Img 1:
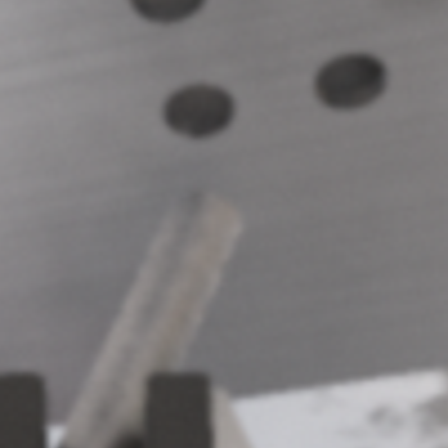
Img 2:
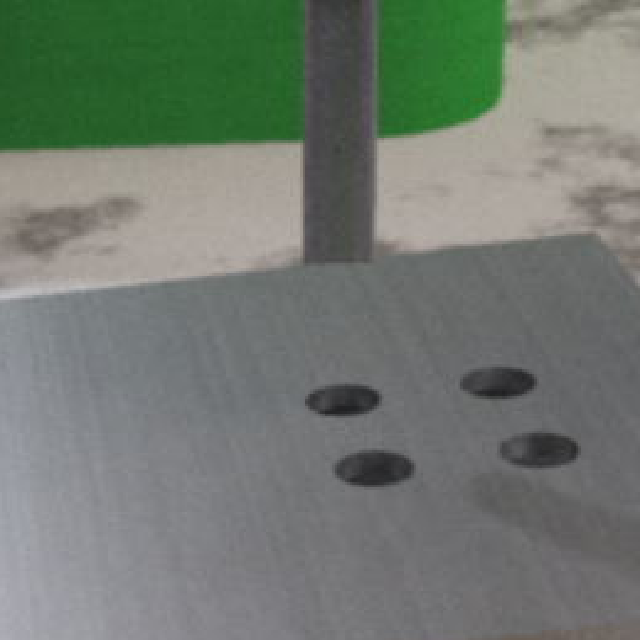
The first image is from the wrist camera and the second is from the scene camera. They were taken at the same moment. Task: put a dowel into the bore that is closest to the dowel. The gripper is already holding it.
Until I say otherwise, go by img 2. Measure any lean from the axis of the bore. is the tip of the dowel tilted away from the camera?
no
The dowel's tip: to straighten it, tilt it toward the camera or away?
Away, by 21°.
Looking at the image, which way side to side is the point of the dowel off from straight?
Left
